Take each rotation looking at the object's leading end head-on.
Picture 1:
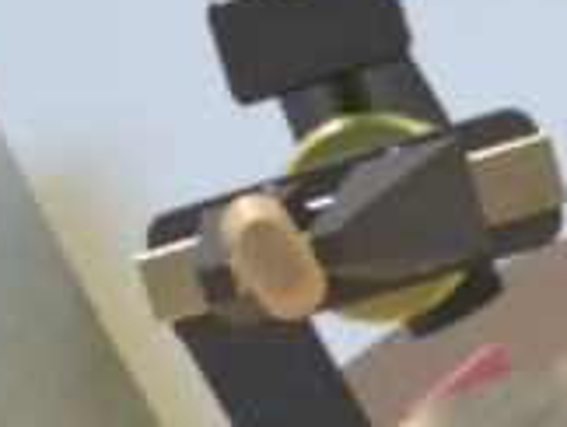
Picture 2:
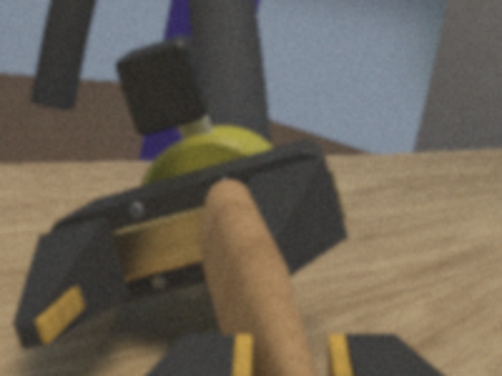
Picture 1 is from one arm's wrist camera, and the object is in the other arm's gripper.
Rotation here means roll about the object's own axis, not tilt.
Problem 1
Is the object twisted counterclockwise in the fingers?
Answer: yes
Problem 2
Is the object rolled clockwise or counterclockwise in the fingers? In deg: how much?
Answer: 15.6° counterclockwise
